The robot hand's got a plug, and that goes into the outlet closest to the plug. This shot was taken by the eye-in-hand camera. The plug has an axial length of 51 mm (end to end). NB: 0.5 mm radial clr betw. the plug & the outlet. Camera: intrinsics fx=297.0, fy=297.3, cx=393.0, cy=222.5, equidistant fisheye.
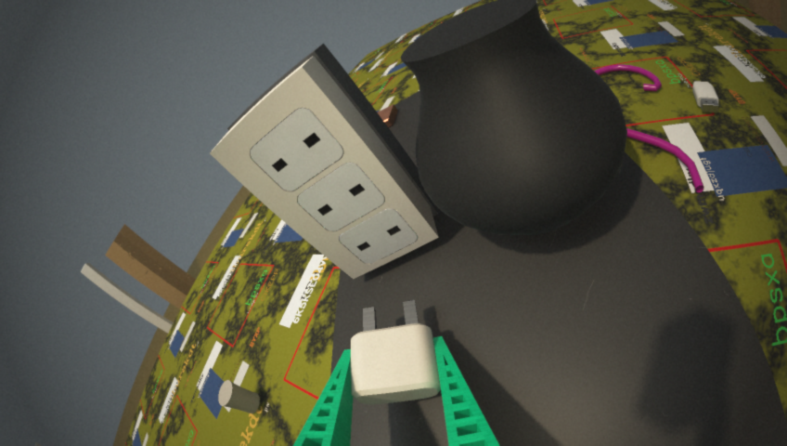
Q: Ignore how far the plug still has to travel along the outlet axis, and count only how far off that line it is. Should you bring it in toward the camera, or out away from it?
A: In toward the camera
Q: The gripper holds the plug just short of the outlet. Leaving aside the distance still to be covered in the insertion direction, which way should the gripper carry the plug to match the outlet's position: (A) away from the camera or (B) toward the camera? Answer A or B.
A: B
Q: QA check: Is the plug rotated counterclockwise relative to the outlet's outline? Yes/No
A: No
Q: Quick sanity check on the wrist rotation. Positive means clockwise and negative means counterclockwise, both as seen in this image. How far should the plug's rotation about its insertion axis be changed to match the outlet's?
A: -22°
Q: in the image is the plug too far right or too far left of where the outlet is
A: too far right
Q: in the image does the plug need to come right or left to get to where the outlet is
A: left
